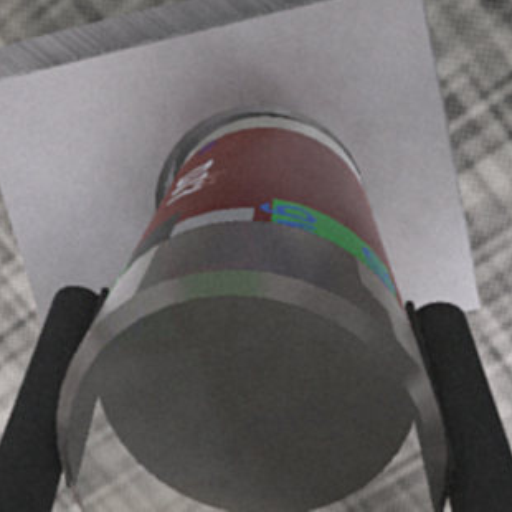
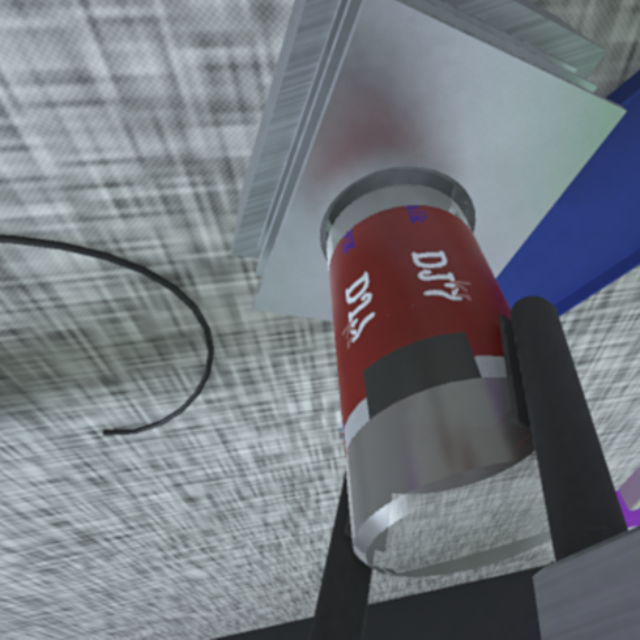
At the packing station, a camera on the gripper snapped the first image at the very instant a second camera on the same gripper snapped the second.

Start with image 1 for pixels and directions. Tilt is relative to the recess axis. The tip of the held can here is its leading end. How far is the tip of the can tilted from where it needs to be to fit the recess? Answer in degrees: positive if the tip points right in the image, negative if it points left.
+3°
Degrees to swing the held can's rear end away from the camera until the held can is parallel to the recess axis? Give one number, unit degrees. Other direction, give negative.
-2
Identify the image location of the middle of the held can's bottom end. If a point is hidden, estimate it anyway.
(267, 207)
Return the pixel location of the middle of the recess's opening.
(258, 208)
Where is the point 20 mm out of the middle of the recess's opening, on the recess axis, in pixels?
(258, 238)
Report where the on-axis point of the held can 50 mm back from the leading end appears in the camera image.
(257, 309)
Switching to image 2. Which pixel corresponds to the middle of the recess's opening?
(399, 234)
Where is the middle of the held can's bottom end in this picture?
(397, 241)
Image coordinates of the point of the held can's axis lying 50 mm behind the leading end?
(433, 369)
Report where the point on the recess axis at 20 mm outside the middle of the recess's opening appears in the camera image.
(411, 278)
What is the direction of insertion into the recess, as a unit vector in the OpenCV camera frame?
[-0.18, -0.67, 0.72]
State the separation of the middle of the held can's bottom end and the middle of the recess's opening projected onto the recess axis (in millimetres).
1.2 mm
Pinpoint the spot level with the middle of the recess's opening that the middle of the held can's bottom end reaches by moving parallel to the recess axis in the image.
(397, 239)
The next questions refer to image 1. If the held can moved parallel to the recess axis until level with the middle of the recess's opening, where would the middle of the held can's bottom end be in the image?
(267, 206)
